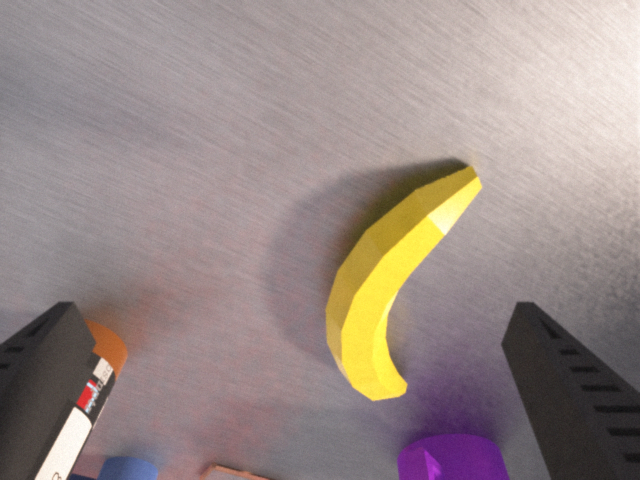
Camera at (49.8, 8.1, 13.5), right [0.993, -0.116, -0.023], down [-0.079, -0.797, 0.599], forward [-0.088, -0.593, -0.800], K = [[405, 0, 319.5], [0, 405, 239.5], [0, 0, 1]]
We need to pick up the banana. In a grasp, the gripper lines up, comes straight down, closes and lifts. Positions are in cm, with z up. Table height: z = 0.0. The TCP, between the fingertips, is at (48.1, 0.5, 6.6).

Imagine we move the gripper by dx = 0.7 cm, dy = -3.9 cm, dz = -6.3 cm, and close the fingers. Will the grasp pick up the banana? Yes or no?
Yes

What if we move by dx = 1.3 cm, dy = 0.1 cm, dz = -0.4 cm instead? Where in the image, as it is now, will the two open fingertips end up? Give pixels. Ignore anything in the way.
(137, 306) and (555, 307)

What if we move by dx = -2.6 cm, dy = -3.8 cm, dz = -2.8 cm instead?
(104, 339) and (392, 340)
